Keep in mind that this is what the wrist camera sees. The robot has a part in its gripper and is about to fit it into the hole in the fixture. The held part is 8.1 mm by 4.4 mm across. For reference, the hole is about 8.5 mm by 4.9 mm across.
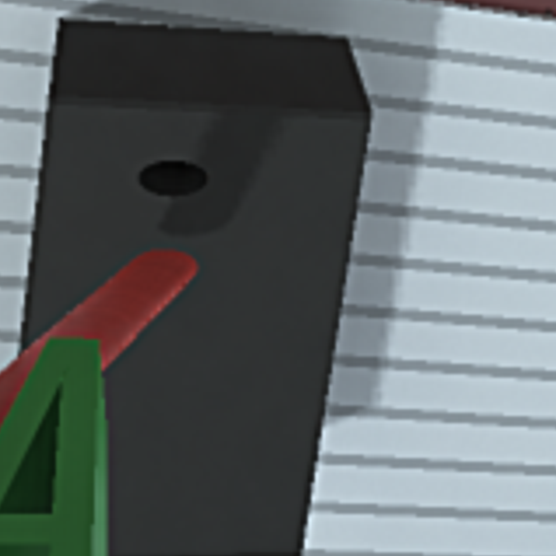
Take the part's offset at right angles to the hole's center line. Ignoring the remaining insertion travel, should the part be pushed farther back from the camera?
No.
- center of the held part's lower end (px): (164, 267)
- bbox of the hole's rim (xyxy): [137, 160, 208, 196]
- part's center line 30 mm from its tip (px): (91, 334)
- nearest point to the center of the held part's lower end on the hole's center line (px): (174, 206)
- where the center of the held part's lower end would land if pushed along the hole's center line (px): (163, 237)
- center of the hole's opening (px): (173, 178)

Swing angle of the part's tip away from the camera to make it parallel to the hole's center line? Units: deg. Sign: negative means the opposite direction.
-19

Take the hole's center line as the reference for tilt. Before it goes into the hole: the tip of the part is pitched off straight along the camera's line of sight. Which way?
Away from the lens
